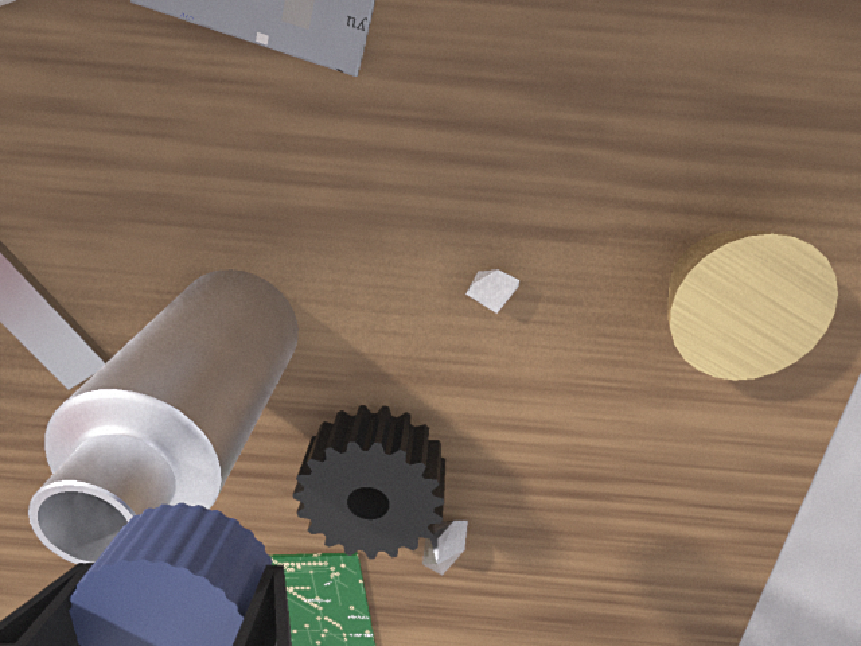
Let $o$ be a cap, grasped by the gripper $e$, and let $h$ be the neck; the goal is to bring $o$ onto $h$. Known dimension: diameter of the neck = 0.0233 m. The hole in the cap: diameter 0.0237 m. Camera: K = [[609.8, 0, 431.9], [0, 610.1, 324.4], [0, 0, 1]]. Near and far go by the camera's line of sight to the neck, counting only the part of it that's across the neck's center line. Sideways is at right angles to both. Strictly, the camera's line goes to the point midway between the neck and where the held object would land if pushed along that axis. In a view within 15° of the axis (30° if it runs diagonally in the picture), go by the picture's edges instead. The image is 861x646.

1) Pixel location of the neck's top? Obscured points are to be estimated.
(85, 527)
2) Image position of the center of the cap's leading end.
(195, 570)
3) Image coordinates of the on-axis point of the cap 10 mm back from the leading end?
(167, 619)
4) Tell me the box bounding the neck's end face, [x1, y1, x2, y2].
[29, 484, 140, 567]
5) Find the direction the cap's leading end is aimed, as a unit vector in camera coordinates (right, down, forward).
[0.07, -0.37, 0.93]
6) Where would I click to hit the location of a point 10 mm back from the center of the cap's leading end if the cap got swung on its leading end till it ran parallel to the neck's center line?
(169, 622)
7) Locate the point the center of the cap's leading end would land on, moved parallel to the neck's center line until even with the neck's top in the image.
(230, 499)
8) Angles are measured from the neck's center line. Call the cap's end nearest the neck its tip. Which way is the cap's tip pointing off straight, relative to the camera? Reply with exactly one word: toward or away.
away
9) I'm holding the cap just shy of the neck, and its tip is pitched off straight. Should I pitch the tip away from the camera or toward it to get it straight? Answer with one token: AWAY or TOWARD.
TOWARD
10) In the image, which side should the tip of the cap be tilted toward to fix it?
Left
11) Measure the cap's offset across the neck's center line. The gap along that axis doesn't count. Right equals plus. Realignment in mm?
-20.7 mm
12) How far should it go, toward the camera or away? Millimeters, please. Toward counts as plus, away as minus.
-24.9 mm
